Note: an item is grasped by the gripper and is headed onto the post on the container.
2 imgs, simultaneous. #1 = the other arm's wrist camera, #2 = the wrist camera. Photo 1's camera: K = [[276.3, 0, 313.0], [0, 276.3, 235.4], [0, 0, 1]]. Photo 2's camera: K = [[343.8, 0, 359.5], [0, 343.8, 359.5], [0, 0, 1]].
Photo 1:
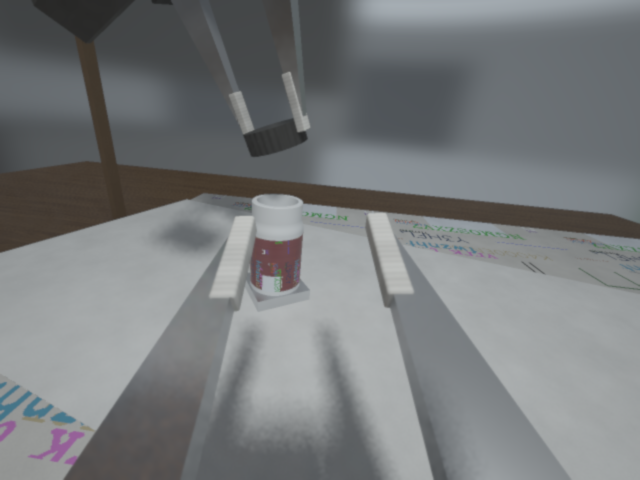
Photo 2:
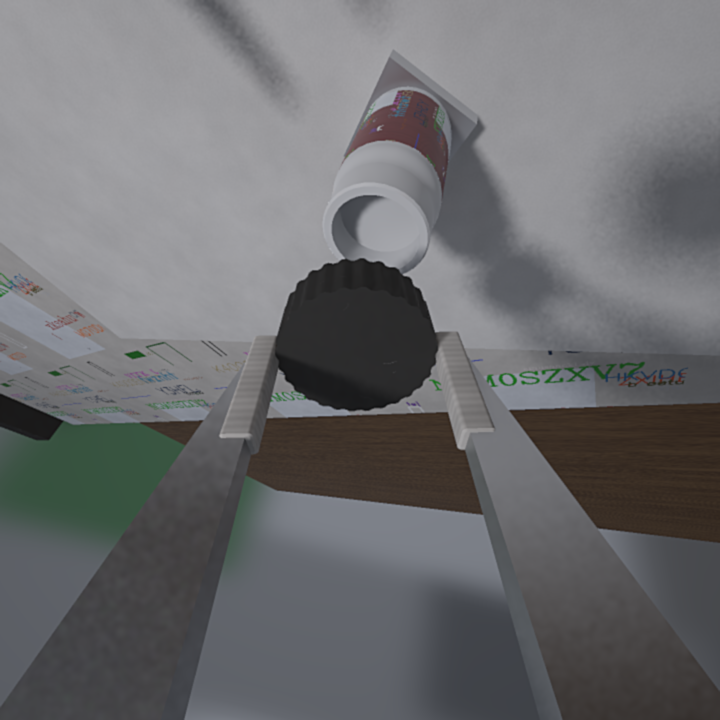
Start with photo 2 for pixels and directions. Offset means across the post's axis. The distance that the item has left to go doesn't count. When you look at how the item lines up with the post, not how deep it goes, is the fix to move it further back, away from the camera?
No
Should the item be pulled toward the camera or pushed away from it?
pulled
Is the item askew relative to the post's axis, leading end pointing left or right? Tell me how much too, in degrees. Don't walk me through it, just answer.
left, 10 degrees
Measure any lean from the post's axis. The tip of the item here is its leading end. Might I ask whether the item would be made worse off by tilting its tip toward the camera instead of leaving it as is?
No
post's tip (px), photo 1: (277, 200)
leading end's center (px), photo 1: (279, 147)
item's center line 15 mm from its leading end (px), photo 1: (273, 127)
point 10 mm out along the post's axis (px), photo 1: (278, 188)
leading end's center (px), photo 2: (356, 326)
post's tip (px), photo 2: (374, 237)
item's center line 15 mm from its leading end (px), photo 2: (356, 355)
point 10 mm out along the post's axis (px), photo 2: (369, 254)
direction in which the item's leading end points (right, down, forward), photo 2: [-0.01, -0.66, 0.75]
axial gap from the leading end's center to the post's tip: 42.3 mm
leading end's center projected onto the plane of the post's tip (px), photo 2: (380, 244)
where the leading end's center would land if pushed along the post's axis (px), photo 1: (277, 199)
